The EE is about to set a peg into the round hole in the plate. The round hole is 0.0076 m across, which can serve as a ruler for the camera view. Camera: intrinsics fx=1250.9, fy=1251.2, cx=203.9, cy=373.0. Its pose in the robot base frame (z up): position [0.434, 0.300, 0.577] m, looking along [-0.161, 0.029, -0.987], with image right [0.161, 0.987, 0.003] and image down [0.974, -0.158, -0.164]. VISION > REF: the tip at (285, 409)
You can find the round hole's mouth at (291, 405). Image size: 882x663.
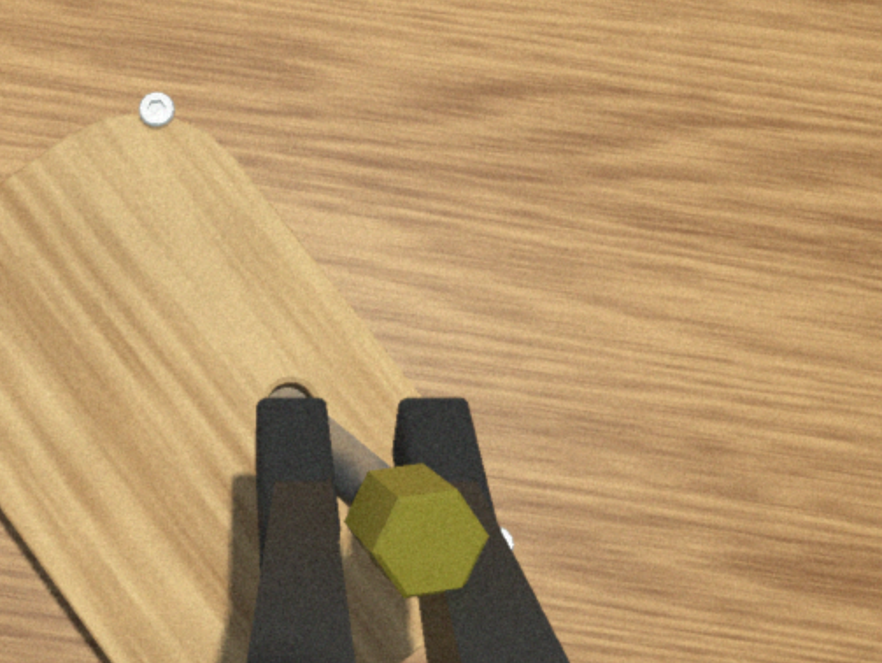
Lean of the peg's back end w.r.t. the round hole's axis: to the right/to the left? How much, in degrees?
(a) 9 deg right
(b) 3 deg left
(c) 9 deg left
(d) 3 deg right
a
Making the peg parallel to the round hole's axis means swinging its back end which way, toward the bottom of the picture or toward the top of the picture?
up
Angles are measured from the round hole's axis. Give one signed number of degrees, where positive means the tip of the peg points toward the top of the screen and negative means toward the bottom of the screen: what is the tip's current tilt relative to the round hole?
20
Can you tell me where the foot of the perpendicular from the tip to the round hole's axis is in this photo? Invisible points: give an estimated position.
(294, 399)
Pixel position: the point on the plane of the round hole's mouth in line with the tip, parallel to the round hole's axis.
(282, 414)
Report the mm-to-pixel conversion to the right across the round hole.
6.5
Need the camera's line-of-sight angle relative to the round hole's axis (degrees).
9 deg
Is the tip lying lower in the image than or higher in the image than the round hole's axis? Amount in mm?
lower, 1.4 mm
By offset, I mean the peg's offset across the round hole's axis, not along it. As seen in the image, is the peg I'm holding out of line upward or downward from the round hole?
downward
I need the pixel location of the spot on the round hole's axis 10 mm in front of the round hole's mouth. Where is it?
(296, 396)
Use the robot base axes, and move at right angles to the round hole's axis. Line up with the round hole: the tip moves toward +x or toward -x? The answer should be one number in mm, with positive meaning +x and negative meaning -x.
-1.2
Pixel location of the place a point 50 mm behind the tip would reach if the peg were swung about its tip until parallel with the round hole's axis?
(316, 346)
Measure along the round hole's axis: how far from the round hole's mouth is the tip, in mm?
Unclear when looking along the axis: roughly 0 to 19 mm. A side view would help.
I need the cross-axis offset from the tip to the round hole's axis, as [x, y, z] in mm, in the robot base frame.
[-1.2, 1.5, 0.0]
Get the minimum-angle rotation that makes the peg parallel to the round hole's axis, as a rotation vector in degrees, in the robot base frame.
[6, -21, 0]
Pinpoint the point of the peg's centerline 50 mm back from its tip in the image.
(386, 502)
